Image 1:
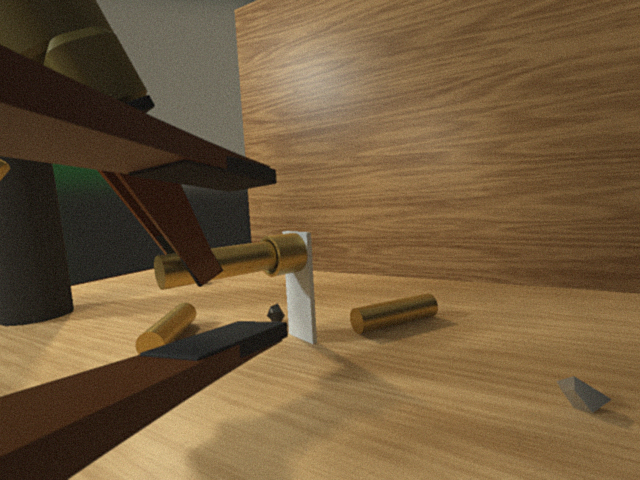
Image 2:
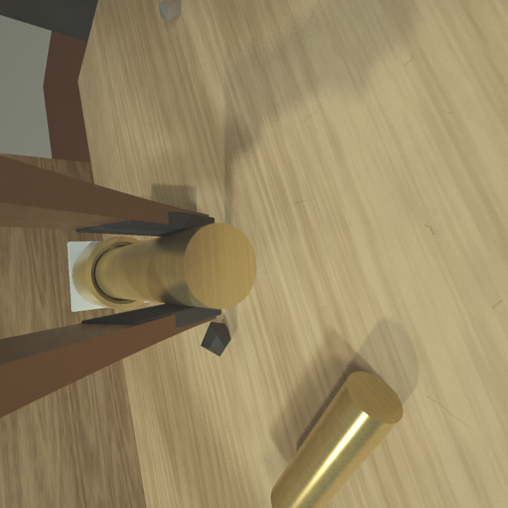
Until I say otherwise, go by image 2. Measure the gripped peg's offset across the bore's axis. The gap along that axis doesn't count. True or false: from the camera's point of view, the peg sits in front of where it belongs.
True
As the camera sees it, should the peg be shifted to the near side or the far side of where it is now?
the far side
